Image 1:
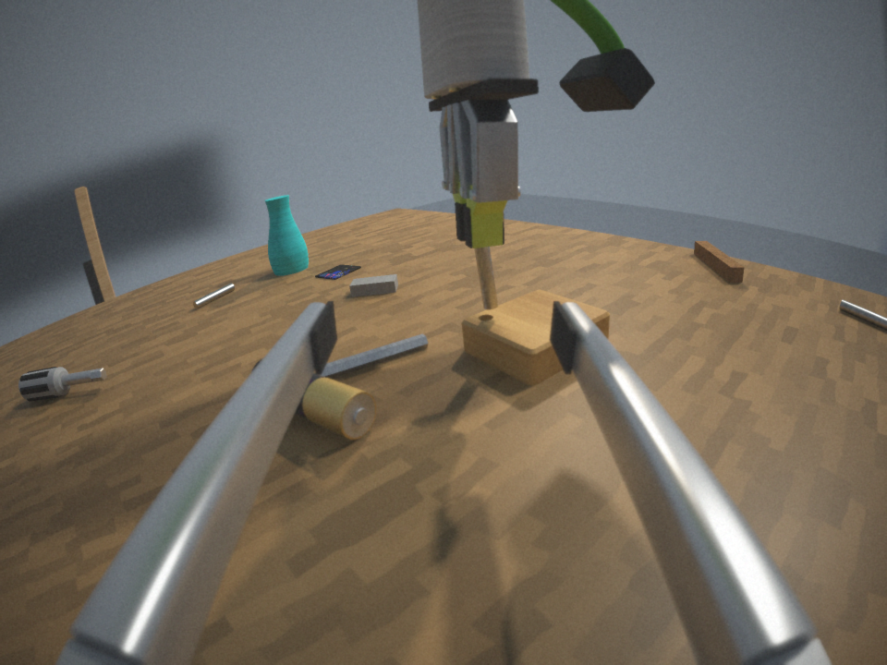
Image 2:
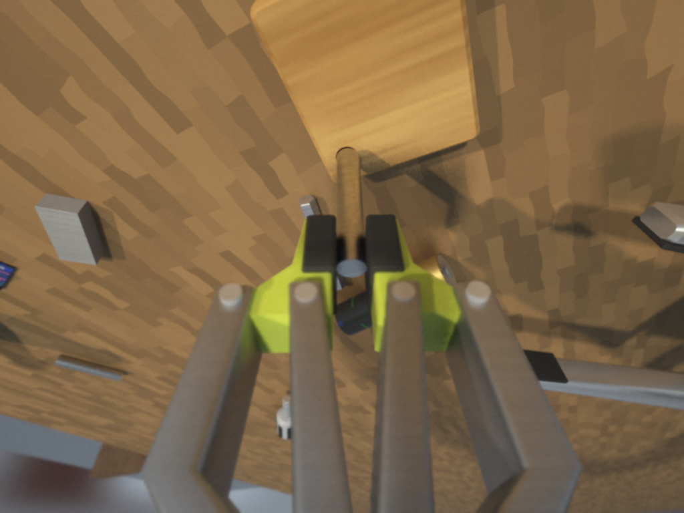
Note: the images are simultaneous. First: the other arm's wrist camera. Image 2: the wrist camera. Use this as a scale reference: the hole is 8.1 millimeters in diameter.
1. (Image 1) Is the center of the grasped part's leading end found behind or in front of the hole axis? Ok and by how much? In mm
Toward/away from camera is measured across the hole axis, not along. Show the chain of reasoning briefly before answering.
Image 1: tip at [490, 306], hole at [485, 317]
Image 2: tip at [348, 157], hole at [347, 156]
Let g be the gap along the axis, d the offset away from image 1's camera, and s the offset to the right in image 1
s ≈ 3.1 mm
In image 1 it looks 5.6 mm out along the axis: 0.92 g + 0.4 d = 5.6
In image 2 it looks 0.3 mm across the axis (right is positive): -0.94 d + 0.34 s = 0.3
Solving: g = 5.7 mm, d = 0.8 mm
Answer: behind, 0.8 mm

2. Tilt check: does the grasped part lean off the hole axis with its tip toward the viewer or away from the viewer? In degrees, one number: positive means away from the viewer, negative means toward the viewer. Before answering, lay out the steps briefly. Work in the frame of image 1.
Tip at [490, 306]
30 mm back along its center line: [482, 252]
If it were straight, that would be at [486, 251]
The difference has a component of 0.4 px toward the viewer
At about 0.53 px/mm, that's 0.4 / 0.53 = 0.8 mm
Its tail end leans asin(0.8 / 30) = 2° that way, so its tip points away from the viewer
Answer: +2

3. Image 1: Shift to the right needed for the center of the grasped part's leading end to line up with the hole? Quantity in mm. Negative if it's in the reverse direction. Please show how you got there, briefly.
Tip at [490, 306], hole at [485, 317]
Gap along the axis ≈ 5.8 mm
Pushed straight in, it lands at [491, 316]
Its miss has a component of 5.8 px to the right
Scale that way ≈ 1.88 px/mm
Offset = 5.8 / 1.88 = 3.1 mm
Answer: -3.1

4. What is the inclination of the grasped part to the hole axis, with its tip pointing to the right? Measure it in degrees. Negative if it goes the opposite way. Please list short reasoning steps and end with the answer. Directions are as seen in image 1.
Tip at [490, 306]
30 mm back along its center line: [482, 252]
If it were straight, that would be at [486, 251]
The difference has a component of 4.1 px to the left
At about 1.99 px/mm, that's 4.1 / 1.99 = 2.1 mm
Its tail end leans asin(2.1 / 30) = 4° that way, so its tip points to the right
Answer: +4

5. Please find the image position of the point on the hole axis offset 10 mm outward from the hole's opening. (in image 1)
[484, 300]

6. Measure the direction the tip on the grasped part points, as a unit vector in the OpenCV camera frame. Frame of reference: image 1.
[0.18, 0.88, 0.44]

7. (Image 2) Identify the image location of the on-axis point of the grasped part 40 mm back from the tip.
[351, 249]

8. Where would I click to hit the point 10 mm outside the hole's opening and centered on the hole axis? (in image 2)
[347, 173]

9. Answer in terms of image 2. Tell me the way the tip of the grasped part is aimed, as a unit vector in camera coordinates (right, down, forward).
[-0.01, -0.79, 0.62]

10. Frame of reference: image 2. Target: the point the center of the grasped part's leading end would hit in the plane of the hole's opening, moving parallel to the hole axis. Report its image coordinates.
[347, 148]

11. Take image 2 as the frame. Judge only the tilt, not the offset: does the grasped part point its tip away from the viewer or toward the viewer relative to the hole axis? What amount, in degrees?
toward, 4 deg
